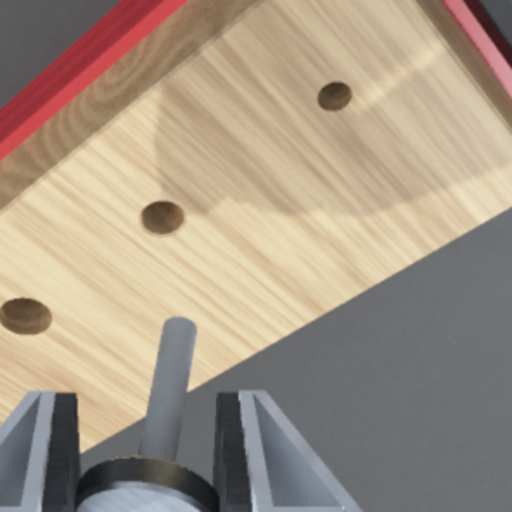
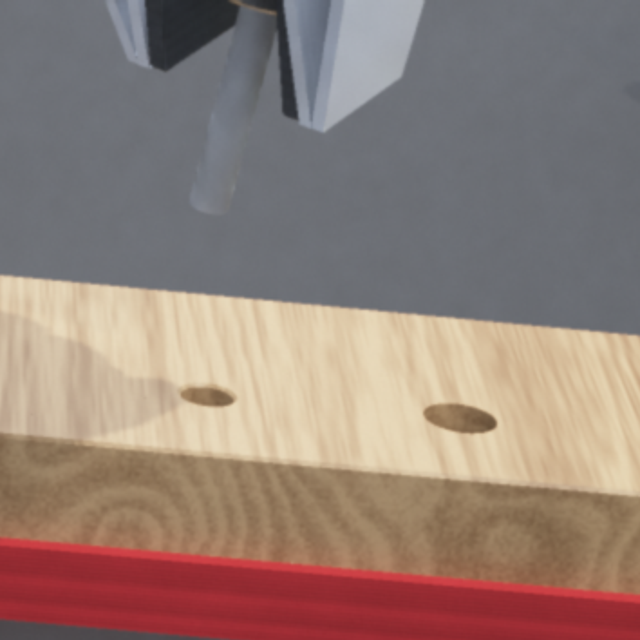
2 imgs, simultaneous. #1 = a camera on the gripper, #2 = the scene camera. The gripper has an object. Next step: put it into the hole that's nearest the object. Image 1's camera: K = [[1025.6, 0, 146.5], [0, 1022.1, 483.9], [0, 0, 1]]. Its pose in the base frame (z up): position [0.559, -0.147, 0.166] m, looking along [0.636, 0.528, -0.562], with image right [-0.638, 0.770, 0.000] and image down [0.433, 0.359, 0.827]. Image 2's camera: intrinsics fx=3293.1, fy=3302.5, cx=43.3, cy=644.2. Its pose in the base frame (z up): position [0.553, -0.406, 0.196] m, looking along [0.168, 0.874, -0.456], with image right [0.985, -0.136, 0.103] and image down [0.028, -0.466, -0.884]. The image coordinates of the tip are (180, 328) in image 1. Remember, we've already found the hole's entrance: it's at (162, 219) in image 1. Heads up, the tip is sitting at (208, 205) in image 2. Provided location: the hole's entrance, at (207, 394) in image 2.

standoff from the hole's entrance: 21.3 mm
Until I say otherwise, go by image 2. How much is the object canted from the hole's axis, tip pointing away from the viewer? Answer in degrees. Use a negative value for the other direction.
5
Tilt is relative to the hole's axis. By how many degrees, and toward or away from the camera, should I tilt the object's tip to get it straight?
5 degrees, toward the camera.
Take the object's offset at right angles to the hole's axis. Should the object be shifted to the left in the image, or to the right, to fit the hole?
It should be shifted to the right.
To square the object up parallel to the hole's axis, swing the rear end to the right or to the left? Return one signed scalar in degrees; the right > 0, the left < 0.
-7
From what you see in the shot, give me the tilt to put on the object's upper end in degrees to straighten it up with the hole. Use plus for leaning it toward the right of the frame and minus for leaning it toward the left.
-7°
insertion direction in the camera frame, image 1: [0.00, -0.83, 0.56]
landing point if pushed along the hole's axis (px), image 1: (177, 209)
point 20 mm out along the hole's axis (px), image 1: (163, 329)
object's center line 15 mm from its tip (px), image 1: (162, 425)
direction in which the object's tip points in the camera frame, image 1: [0.15, -0.82, 0.56]
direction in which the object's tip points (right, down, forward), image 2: [-0.21, 0.82, 0.54]
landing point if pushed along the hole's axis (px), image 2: (184, 392)
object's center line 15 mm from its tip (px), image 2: (243, 74)
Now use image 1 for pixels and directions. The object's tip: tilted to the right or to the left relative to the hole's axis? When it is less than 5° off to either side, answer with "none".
right
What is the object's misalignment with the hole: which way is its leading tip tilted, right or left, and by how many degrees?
Right, 9 degrees
